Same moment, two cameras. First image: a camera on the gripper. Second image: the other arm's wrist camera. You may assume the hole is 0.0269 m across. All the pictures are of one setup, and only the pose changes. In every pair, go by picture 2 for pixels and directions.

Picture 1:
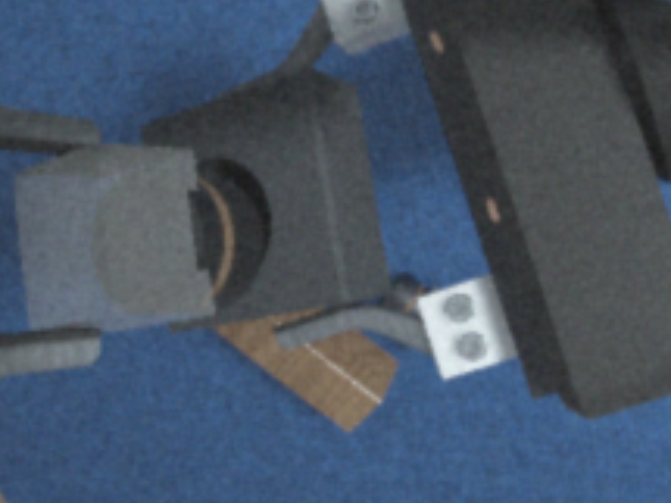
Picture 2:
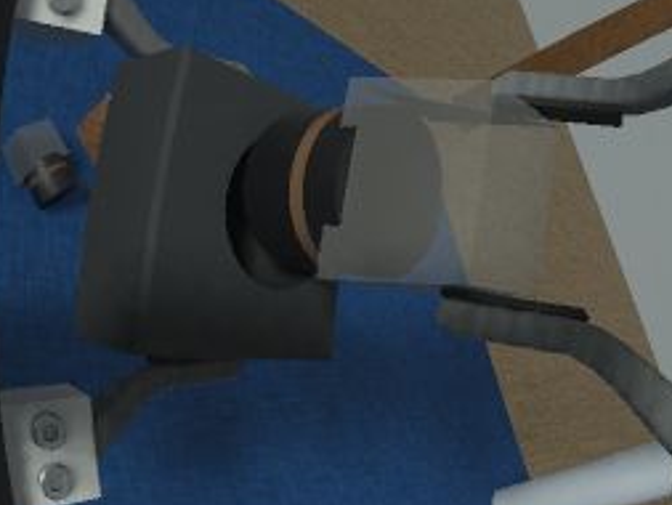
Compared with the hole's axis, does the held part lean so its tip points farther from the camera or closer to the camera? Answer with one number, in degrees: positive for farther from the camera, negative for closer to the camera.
1
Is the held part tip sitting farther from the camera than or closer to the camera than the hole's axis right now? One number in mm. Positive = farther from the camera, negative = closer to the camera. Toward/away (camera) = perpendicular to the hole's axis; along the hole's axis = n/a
1.0

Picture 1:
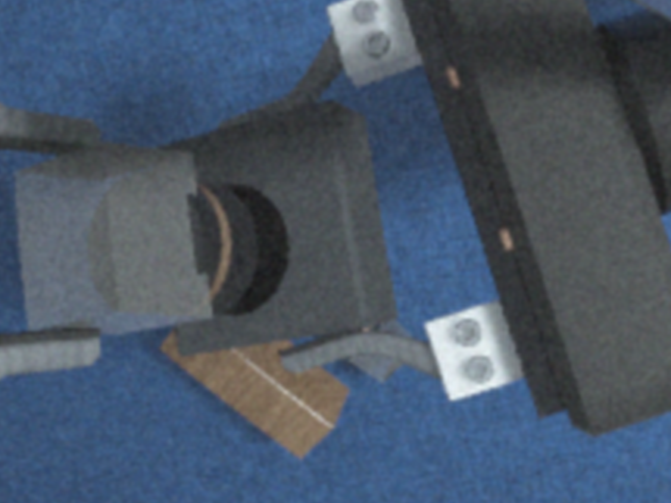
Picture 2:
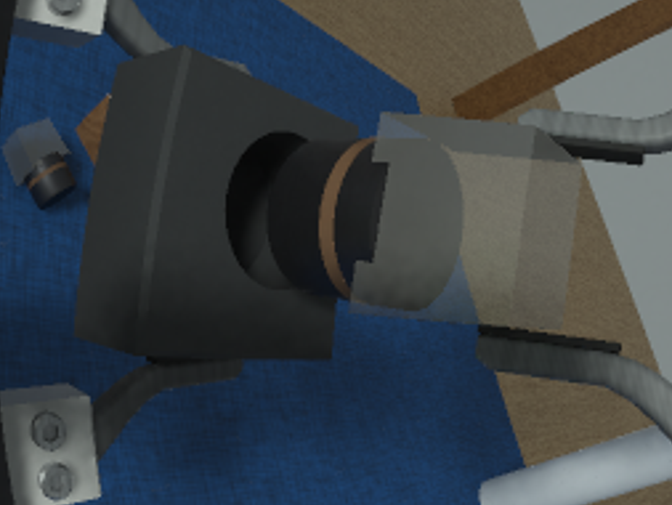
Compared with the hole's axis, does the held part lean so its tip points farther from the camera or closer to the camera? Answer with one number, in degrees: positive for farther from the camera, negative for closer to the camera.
-2
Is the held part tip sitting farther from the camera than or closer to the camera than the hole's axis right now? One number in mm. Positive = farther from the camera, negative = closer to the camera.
3.0

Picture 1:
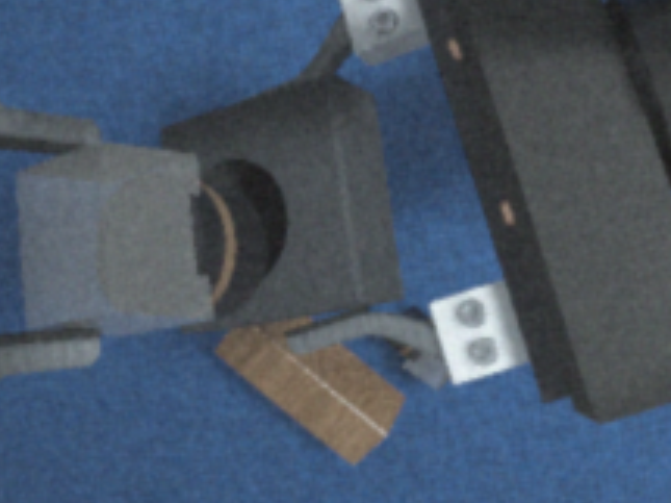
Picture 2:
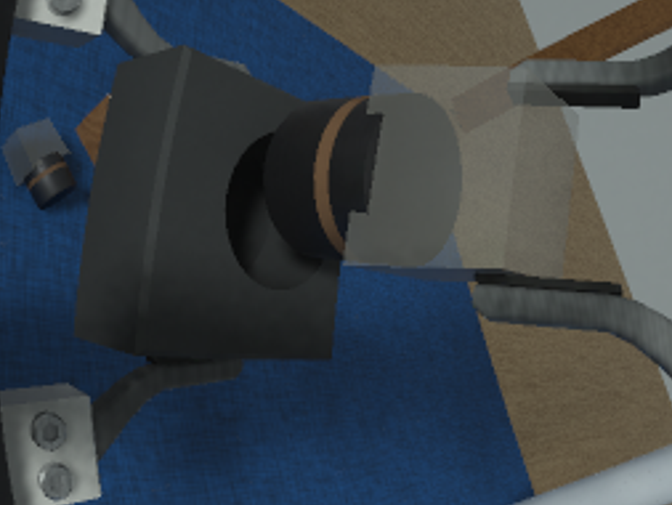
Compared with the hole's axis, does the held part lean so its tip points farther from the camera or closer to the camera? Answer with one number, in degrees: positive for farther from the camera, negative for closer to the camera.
0
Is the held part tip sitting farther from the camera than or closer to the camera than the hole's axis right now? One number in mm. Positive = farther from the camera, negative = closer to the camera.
2.7

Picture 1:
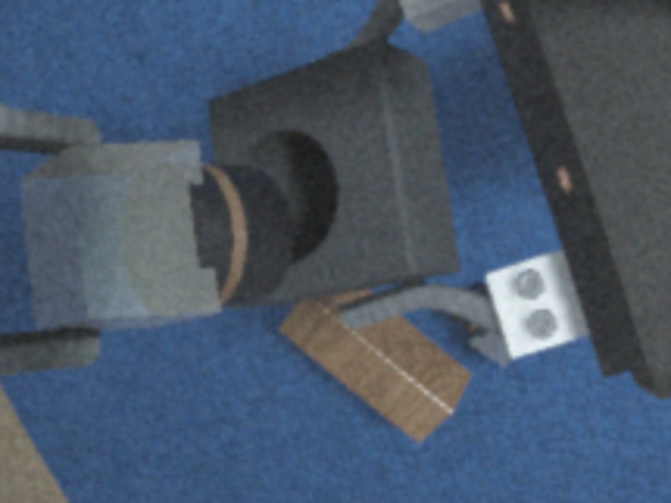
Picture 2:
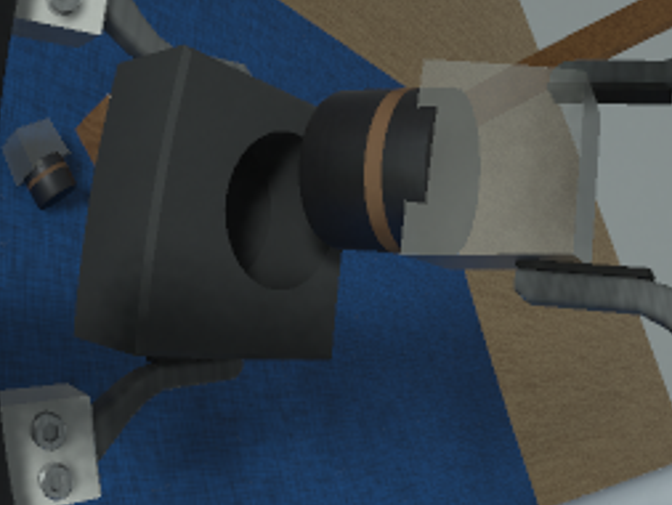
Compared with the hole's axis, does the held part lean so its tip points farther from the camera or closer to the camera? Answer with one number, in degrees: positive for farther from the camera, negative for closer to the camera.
-12
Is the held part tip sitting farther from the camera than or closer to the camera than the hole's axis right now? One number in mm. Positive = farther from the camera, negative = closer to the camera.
4.2
